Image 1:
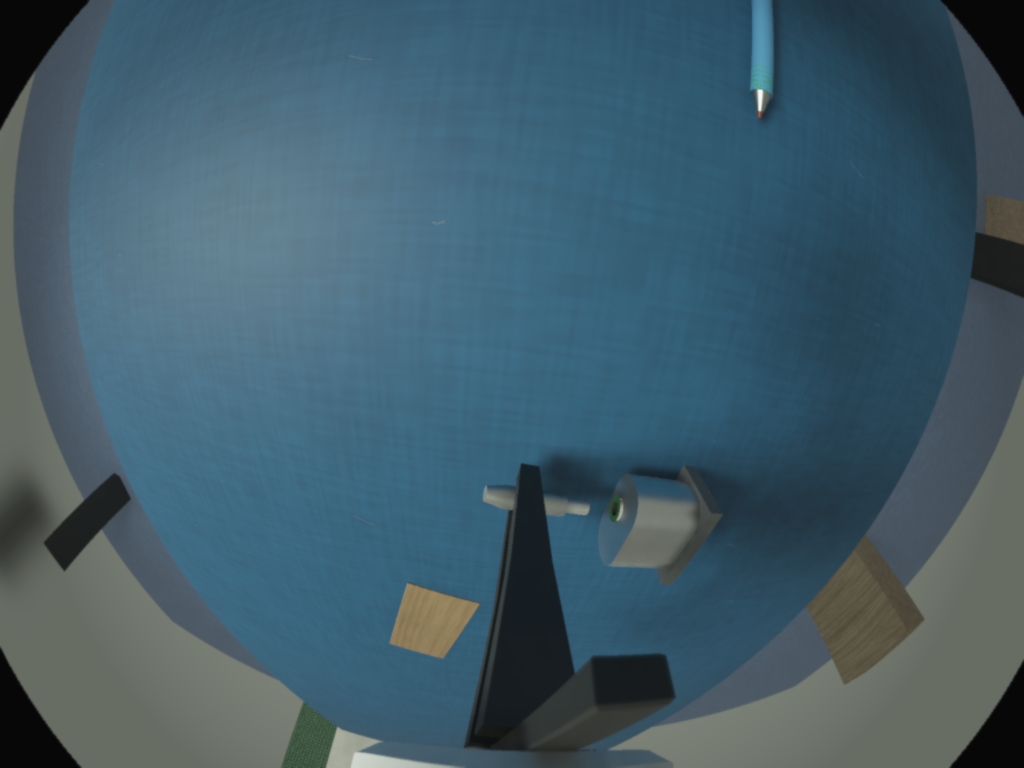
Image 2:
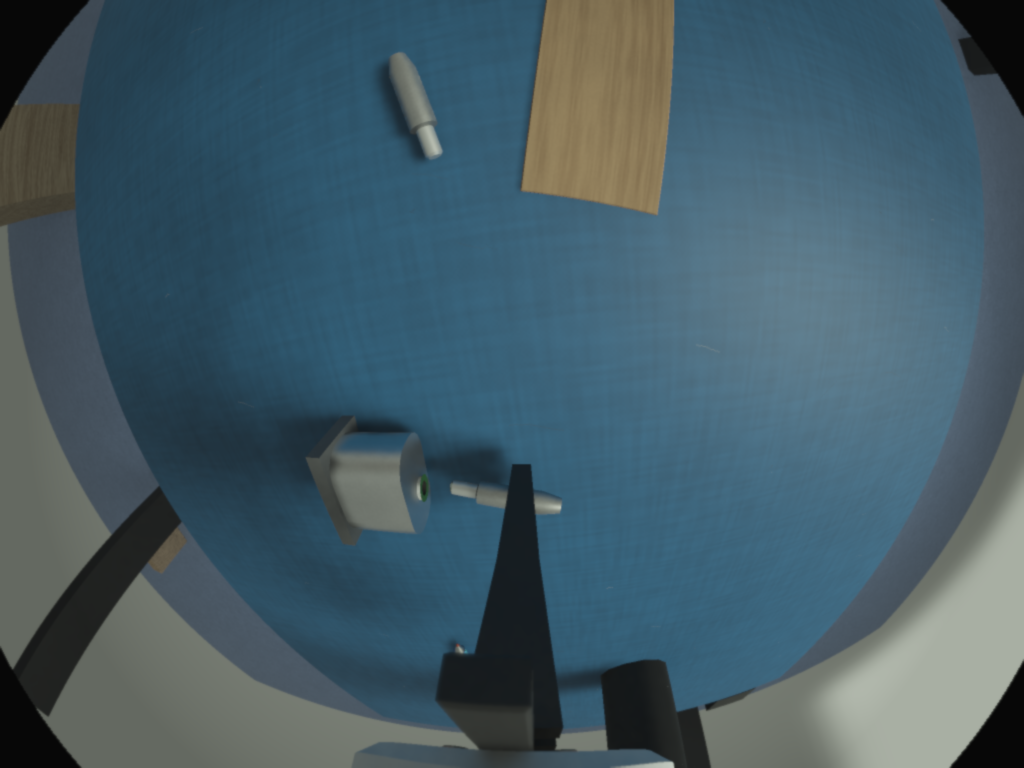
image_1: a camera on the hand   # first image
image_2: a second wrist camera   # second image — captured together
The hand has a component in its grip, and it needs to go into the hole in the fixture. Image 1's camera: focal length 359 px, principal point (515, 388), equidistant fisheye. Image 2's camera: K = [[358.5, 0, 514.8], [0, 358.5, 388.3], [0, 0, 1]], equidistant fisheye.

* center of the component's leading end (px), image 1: (587, 508)
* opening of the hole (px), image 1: (615, 508)
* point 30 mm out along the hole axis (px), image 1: (541, 498)
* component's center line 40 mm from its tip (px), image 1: (488, 494)
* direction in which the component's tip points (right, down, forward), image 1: [0.95, 0.23, 0.23]
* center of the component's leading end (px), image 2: (451, 486)
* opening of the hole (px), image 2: (424, 488)
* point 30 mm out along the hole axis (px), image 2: (501, 489)
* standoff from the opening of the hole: 11 mm
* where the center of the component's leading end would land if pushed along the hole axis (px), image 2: (423, 485)
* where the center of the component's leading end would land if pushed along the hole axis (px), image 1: (613, 511)

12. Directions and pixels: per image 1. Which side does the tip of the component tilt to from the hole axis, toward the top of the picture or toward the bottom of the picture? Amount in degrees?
up, 1°

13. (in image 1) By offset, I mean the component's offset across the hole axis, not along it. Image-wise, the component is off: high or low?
Low

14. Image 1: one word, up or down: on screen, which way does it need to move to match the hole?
up

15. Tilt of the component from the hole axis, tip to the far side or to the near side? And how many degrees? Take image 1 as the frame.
far side, 11°

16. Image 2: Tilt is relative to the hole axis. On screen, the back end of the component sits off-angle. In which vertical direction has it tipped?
Down

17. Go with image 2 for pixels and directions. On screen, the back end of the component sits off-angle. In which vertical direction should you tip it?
Up
